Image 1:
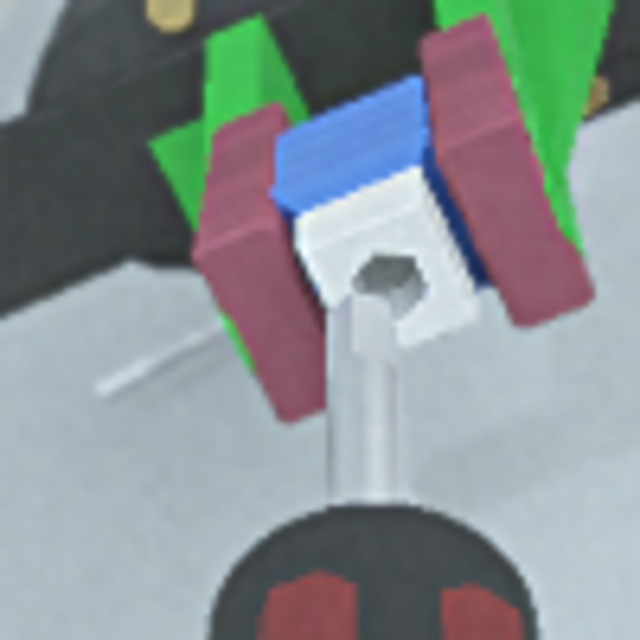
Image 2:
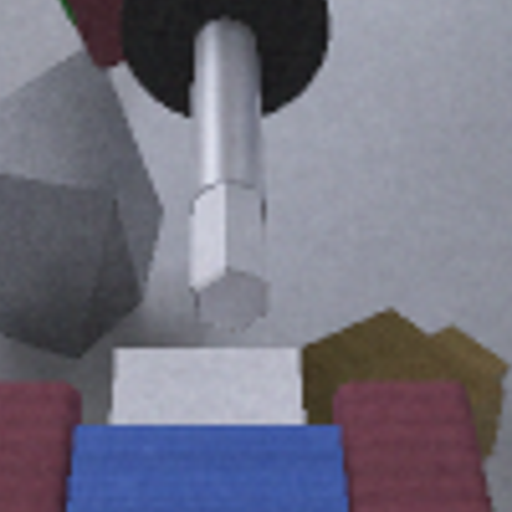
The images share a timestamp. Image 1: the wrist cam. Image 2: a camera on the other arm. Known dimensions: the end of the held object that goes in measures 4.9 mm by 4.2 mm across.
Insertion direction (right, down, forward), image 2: [0.00, 0.50, -0.87]
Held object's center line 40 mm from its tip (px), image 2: (224, 17)
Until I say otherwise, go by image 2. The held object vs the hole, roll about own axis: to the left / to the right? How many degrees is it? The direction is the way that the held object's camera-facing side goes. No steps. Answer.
Left, 8°
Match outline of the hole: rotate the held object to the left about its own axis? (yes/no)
No
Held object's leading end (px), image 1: (362, 321)
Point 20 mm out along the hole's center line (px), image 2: (207, 223)
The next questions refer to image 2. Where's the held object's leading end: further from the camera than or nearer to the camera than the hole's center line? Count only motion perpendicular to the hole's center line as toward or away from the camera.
Nearer
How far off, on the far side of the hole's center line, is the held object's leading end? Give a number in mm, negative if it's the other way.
-2
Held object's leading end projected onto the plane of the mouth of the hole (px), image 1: (360, 271)
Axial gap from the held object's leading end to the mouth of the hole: 8 mm
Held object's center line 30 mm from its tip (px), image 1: (370, 564)
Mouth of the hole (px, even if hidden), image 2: (207, 419)
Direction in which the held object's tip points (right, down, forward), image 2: [0.00, 0.49, -0.87]
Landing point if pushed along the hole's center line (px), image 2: (232, 390)
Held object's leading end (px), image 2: (230, 302)
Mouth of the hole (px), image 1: (389, 287)
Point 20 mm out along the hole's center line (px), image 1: (398, 420)
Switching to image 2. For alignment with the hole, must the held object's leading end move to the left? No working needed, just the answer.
Yes
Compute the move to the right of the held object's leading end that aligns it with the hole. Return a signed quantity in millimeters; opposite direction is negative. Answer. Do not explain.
-1
